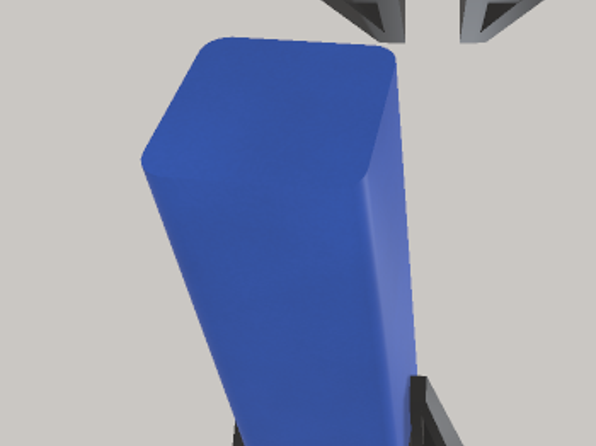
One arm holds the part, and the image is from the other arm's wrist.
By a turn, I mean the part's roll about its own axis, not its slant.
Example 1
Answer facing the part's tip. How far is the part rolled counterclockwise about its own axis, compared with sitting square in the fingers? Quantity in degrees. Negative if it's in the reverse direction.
-6
